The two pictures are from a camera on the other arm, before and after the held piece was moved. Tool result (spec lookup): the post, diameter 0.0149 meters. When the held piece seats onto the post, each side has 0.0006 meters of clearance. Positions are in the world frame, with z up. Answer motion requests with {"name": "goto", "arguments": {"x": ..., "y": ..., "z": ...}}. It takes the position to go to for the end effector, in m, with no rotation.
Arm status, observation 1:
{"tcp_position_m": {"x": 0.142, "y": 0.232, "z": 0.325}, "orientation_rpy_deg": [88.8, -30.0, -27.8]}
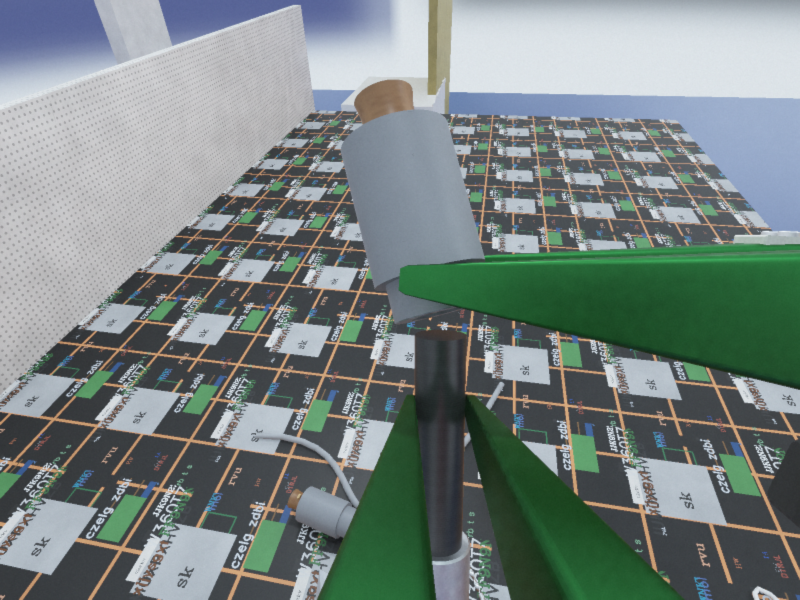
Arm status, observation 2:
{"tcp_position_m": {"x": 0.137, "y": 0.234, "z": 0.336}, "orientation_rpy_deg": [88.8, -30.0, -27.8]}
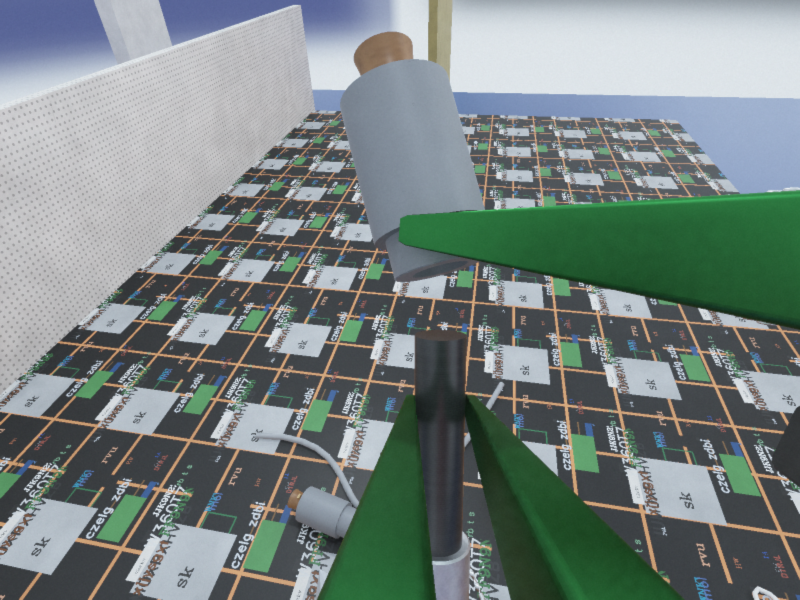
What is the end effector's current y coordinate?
0.234 m
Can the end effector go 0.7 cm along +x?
{"name": "goto", "arguments": {"x": 0.144, "y": 0.234, "z": 0.336}}
